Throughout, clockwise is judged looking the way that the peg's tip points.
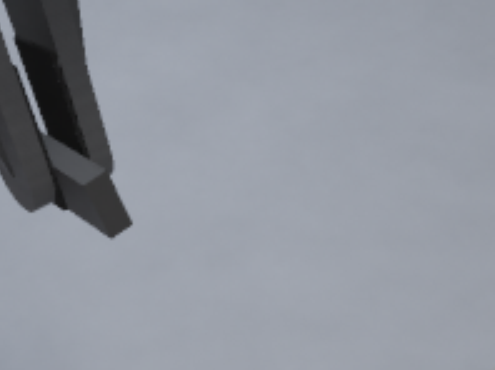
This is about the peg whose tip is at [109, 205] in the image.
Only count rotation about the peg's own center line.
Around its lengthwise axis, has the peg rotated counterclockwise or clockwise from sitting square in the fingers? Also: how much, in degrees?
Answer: 9 degrees clockwise
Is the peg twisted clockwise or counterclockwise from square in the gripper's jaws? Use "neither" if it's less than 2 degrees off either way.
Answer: Clockwise
